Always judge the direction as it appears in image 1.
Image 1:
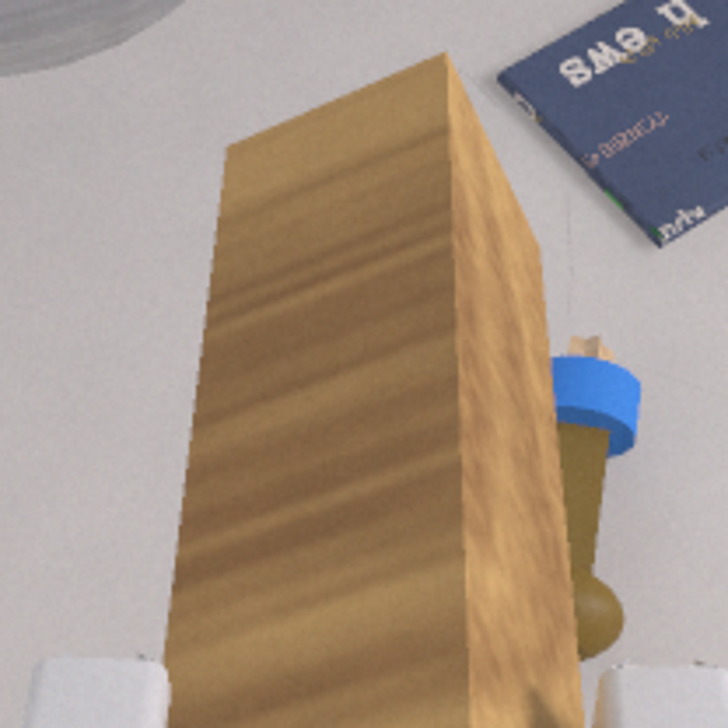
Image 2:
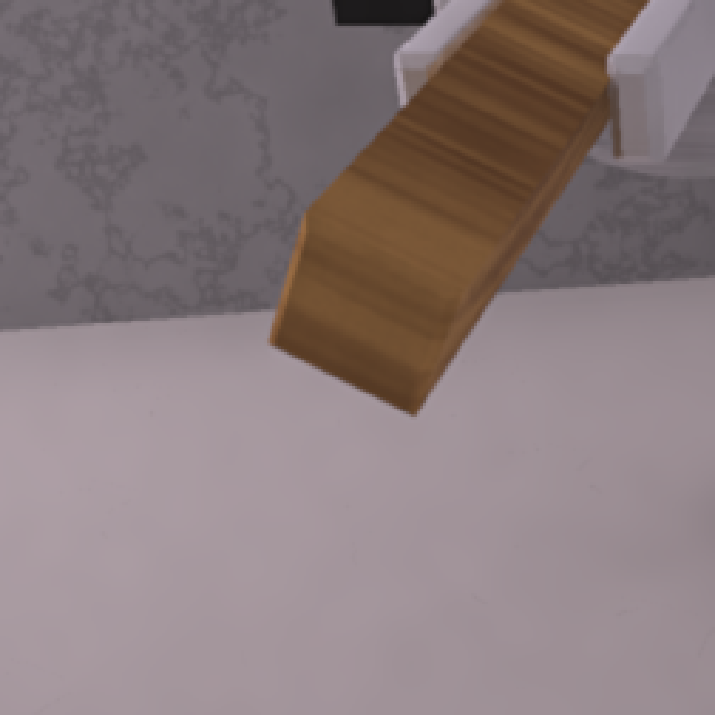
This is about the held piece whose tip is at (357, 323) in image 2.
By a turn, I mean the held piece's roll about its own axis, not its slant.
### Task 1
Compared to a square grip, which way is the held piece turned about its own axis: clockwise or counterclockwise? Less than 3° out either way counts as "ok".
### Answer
Counterclockwise
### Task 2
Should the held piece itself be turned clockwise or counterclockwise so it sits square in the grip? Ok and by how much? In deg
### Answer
Clockwise, 26°
